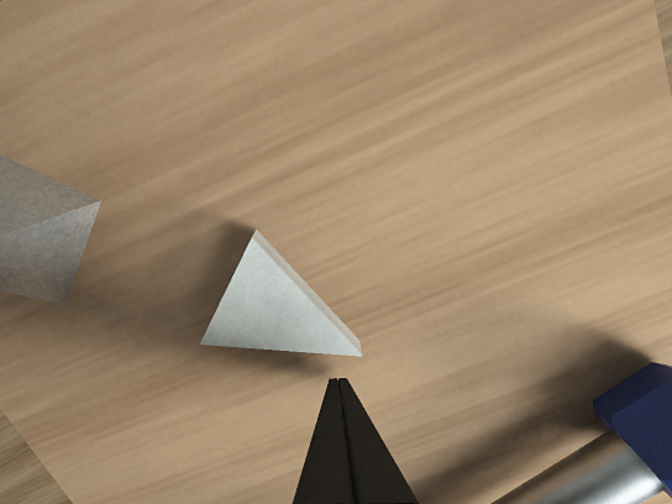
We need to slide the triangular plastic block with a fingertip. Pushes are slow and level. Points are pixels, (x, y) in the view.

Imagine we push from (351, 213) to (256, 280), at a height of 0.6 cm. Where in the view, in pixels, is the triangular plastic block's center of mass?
(273, 307)

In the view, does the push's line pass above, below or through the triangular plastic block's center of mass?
Above it

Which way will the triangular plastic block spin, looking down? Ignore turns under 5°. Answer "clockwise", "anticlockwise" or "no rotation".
anticlockwise
